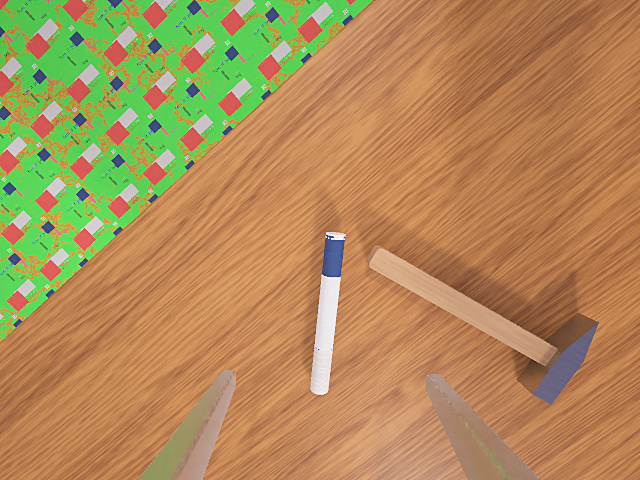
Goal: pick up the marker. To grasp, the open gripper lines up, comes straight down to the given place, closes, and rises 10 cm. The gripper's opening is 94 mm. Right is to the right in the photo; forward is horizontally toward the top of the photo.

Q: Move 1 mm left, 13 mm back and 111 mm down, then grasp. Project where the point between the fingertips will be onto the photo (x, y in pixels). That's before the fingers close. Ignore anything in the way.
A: (323, 315)

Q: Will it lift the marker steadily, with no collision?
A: Yes.
